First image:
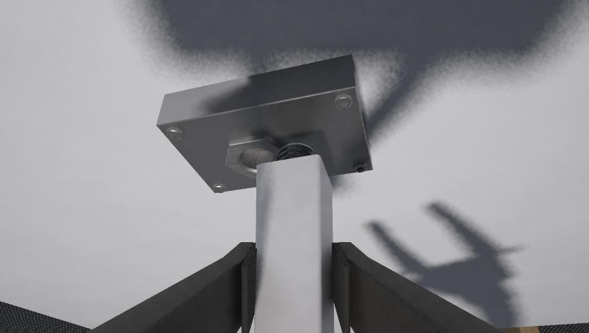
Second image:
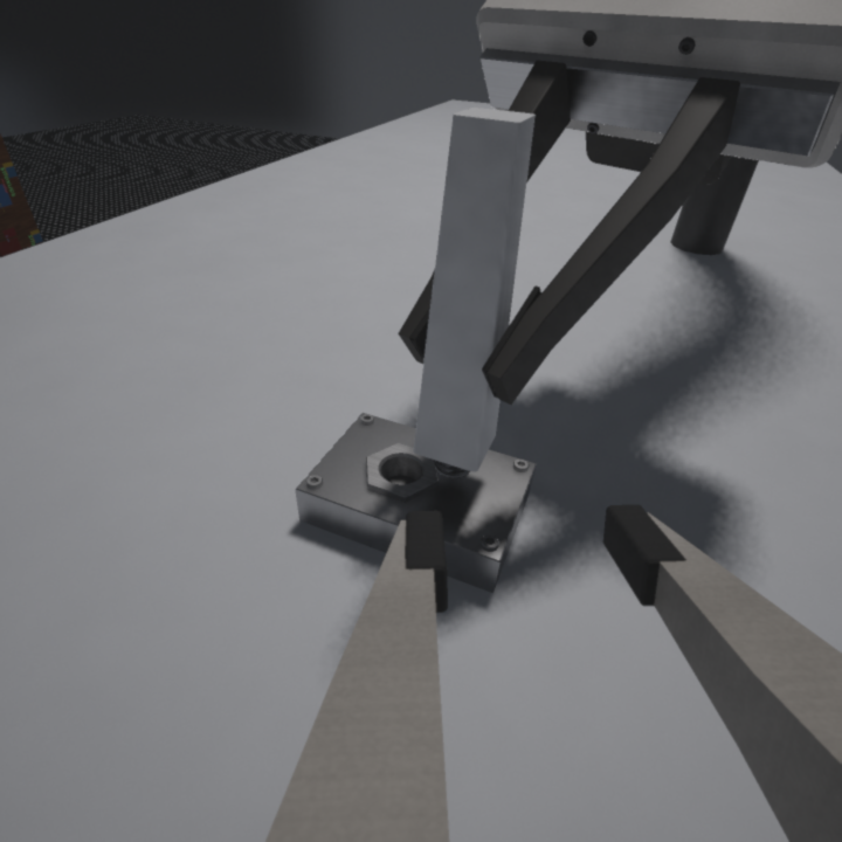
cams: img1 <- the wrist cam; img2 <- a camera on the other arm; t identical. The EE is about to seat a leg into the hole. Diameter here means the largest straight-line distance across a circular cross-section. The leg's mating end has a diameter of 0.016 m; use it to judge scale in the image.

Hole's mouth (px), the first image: (257, 161)
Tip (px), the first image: (295, 153)
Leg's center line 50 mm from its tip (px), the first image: (295, 269)
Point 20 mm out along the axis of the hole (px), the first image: (254, 199)
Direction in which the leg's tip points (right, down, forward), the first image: [0.00, -0.82, 0.58]
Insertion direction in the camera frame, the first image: [0.01, -0.82, 0.57]
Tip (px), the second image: (452, 465)
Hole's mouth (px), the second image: (401, 468)
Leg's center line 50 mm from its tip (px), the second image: (466, 355)
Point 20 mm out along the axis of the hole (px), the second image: (402, 429)
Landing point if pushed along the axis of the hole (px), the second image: (451, 473)
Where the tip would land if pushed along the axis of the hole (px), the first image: (295, 146)
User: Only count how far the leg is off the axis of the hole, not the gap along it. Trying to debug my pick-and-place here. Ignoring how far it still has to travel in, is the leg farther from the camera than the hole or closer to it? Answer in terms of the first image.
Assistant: Closer
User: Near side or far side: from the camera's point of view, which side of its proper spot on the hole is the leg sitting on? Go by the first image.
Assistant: Near side
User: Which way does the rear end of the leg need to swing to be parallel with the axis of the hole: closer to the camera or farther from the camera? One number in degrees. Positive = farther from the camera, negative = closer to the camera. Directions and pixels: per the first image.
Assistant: 0
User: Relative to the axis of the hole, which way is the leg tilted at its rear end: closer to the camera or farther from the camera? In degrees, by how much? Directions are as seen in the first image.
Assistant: 0°
